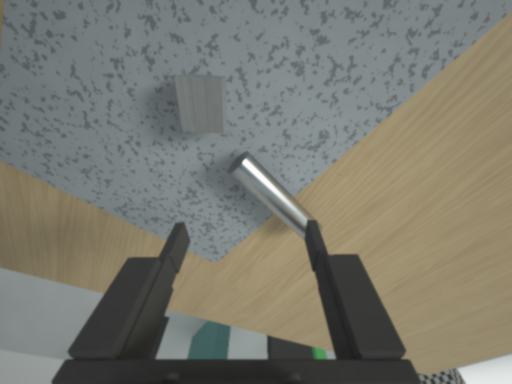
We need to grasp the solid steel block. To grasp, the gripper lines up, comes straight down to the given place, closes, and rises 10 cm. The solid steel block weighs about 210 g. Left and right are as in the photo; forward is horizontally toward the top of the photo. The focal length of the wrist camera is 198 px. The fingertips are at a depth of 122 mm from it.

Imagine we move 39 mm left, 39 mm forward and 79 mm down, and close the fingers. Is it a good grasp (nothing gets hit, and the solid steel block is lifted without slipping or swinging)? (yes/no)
yes

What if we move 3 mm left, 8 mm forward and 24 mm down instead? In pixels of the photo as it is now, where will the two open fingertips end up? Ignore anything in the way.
[191, 198] and [296, 195]

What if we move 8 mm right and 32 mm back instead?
[206, 263] and [309, 261]
